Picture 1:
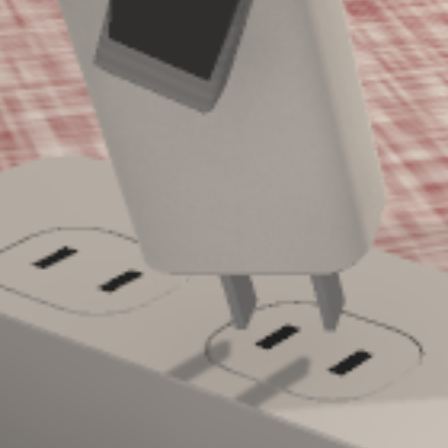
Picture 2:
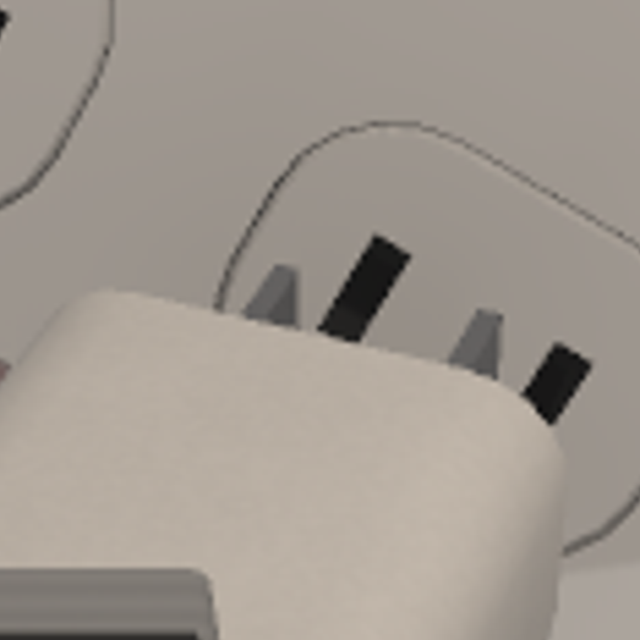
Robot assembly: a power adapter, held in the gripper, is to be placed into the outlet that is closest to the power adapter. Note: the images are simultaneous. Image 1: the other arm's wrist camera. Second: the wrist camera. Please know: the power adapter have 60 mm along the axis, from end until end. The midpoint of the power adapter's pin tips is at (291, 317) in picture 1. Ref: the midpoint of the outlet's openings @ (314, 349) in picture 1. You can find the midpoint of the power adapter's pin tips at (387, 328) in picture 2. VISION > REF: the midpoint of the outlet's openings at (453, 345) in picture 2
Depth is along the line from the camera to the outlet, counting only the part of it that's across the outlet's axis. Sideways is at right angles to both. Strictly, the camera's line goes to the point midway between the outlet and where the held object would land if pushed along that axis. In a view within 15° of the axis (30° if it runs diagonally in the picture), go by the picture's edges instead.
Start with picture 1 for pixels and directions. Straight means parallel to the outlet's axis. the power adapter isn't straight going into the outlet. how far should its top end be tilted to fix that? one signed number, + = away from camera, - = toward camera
+11°
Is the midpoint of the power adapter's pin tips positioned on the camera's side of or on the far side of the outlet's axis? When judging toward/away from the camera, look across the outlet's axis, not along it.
Far side
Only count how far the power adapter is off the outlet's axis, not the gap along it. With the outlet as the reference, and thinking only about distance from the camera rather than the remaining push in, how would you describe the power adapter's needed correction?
Closer to the camera
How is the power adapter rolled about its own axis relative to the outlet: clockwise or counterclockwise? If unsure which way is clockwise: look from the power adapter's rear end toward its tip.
Counterclockwise
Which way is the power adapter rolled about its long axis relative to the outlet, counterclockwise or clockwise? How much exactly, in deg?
Counterclockwise, 23°
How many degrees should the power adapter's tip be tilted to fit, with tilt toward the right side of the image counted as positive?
-10°
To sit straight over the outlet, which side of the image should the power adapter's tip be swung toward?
Left
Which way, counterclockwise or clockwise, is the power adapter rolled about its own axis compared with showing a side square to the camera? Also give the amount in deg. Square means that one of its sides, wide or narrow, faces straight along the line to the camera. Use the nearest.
Clockwise, 23°
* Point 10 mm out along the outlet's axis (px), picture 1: (311, 285)
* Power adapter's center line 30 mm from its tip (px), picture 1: (241, 140)
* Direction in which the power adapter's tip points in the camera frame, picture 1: [0.10, 0.70, 0.70]
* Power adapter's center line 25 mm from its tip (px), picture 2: (236, 571)
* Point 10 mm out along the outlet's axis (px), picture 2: (423, 405)
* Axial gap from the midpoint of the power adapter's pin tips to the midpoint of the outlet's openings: 3.7 mm
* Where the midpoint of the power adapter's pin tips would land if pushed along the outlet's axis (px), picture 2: (399, 308)
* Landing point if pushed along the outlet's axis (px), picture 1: (292, 340)
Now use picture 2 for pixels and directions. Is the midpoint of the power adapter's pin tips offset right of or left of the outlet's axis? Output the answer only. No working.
Left
